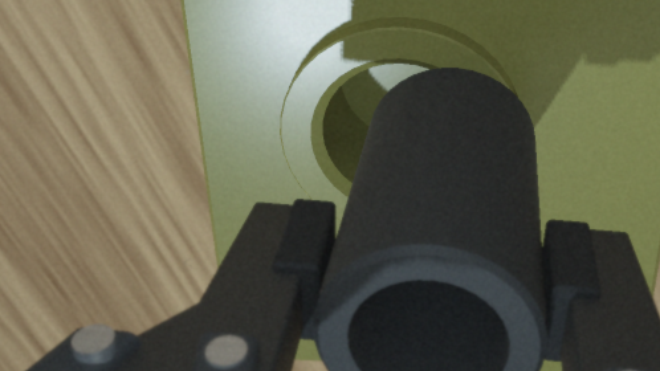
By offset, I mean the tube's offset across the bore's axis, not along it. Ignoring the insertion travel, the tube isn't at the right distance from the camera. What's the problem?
It's too close to the camera.
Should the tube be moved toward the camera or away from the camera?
away from the camera
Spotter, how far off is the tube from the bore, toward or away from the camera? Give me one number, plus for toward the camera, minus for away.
+5 mm
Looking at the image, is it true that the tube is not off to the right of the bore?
No
